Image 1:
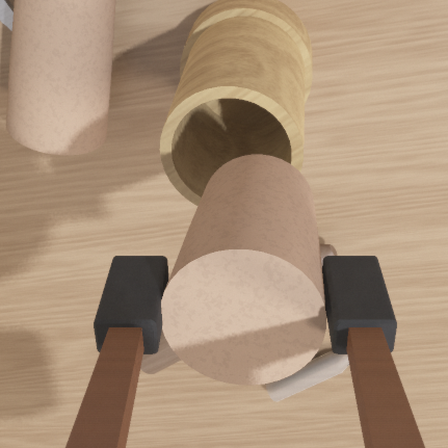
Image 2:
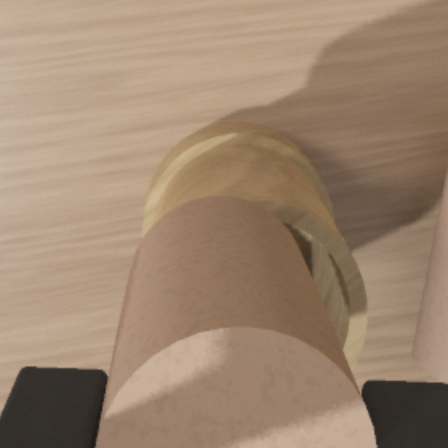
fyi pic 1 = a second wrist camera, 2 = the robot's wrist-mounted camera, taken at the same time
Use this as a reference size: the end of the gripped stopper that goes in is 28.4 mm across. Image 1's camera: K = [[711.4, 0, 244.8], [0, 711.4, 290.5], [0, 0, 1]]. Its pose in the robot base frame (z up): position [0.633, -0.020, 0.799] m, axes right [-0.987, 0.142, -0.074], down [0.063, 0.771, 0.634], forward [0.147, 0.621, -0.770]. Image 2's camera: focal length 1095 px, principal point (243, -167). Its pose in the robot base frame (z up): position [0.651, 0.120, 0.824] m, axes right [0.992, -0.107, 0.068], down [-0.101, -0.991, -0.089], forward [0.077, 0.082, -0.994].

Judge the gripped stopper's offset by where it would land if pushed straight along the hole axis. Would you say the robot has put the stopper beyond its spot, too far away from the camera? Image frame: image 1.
Yes
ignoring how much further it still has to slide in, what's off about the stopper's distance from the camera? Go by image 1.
it's too far
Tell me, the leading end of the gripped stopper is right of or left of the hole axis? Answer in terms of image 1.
right
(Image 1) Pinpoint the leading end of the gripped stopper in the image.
(258, 206)
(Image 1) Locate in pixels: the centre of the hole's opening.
(231, 155)
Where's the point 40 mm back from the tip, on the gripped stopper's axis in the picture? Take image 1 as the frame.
(245, 303)
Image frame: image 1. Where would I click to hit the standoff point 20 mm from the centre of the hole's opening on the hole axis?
(223, 199)
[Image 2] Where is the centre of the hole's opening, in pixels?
(258, 313)
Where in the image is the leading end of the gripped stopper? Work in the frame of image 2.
(217, 284)
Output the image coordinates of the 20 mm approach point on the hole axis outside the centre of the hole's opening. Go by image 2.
(270, 364)
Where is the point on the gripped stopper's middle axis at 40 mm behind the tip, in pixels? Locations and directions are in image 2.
(233, 437)
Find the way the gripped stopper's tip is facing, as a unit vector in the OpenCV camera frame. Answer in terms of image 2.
[-0.07, -0.01, 1.00]
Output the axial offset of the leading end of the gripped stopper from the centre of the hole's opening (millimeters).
10.3 mm
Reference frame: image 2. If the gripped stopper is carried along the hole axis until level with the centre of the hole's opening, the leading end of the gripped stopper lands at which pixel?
(214, 262)
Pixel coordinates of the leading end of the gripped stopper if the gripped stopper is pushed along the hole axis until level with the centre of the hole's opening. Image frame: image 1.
(260, 183)
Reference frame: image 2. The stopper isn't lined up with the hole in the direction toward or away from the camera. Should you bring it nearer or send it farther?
Farther
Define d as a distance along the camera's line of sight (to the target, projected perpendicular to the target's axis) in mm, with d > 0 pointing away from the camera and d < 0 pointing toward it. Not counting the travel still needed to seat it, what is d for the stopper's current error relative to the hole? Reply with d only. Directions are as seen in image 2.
-9.0
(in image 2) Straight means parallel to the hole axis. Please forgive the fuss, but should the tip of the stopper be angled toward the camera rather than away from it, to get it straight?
No
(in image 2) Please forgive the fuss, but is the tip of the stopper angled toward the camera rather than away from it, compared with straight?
Yes
